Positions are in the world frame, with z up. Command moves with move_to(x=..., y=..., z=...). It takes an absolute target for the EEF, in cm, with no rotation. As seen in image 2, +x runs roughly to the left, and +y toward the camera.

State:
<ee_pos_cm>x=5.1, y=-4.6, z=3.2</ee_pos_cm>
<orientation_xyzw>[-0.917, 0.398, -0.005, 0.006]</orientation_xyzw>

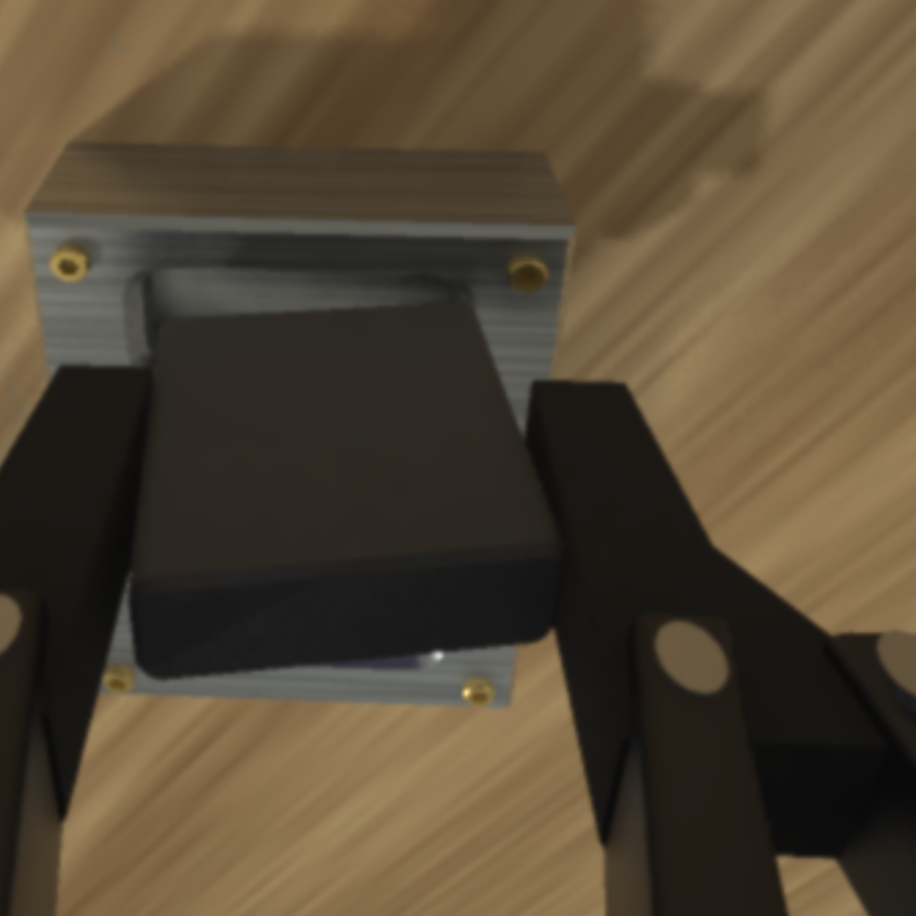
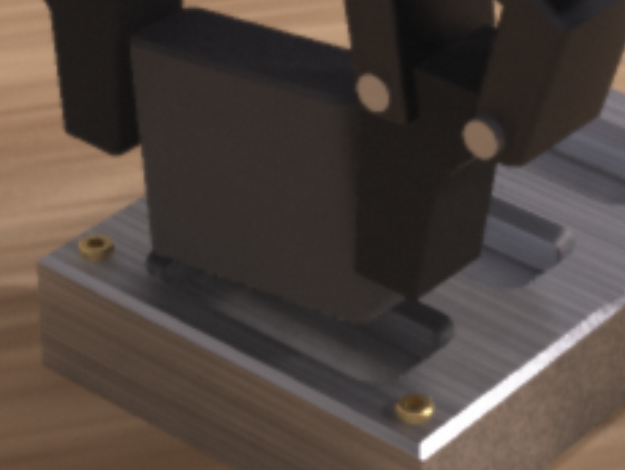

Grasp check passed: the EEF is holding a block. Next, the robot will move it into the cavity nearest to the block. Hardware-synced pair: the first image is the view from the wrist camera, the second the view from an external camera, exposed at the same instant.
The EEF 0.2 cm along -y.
move_to(x=5.1, y=-4.8, z=3.2)
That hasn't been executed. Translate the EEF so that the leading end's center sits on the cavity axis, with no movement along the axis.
move_to(x=4.9, y=-4.4, z=3.2)
